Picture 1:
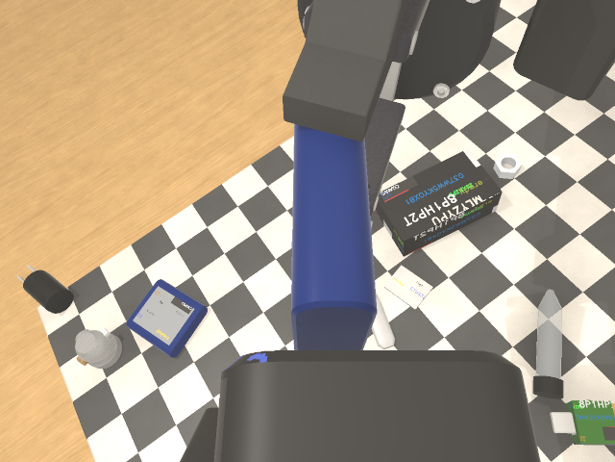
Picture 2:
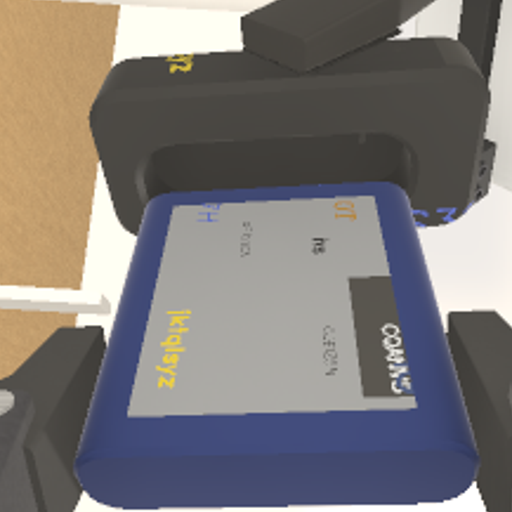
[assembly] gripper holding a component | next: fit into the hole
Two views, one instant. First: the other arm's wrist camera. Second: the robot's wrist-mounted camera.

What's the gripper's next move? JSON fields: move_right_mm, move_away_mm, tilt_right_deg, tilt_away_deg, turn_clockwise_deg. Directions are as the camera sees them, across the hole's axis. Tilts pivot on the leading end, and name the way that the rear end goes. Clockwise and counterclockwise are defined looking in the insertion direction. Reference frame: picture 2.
{"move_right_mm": 0.0, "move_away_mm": 0.0, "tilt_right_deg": 0, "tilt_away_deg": 0, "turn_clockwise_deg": 0}
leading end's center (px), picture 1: (329, 348)
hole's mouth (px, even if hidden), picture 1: (330, 405)
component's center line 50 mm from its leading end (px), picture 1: (325, 149)
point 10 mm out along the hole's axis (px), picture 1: (329, 353)
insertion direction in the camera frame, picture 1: [0.00, 0.88, -0.48]
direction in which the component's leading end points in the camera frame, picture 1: [0.00, 0.88, -0.48]
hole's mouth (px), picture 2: (275, 182)
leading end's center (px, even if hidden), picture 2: (275, 215)
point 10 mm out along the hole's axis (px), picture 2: (275, 212)
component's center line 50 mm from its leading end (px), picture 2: (273, 456)
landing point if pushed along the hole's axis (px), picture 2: (275, 182)
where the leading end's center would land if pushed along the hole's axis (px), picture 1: (330, 405)
